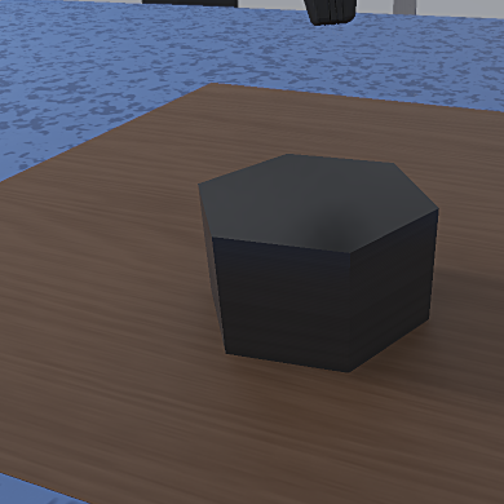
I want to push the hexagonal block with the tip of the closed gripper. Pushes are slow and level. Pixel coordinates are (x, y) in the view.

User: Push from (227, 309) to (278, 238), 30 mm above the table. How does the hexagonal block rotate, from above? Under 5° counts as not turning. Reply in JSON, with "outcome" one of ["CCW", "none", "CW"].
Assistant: {"outcome": "CW"}
